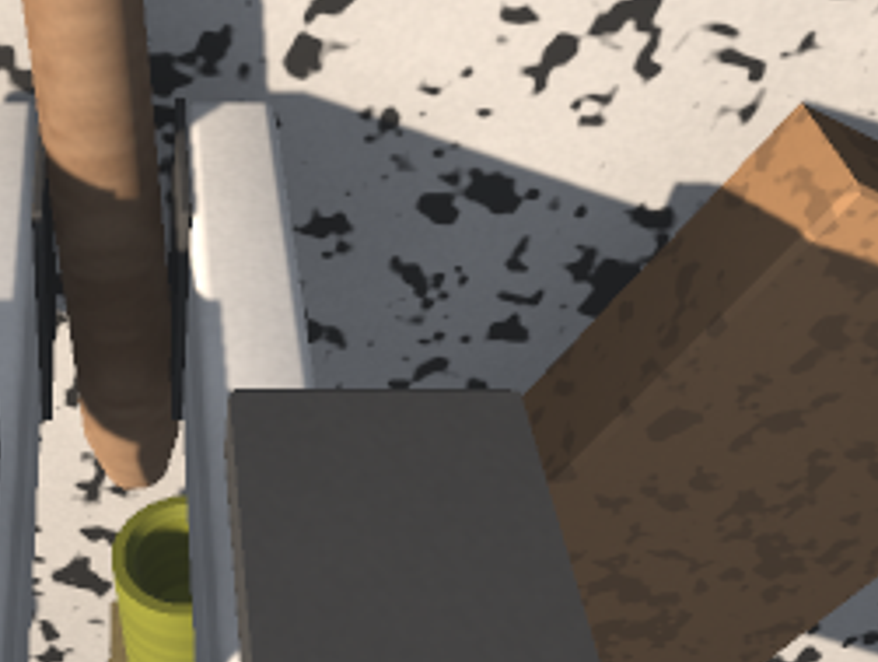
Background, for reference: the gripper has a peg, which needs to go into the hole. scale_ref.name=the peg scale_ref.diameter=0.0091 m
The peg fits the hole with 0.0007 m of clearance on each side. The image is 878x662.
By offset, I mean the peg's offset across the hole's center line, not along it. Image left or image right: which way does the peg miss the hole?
Image left
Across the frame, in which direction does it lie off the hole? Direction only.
left
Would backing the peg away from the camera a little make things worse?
Yes
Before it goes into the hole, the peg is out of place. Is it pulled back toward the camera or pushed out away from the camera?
Pushed out
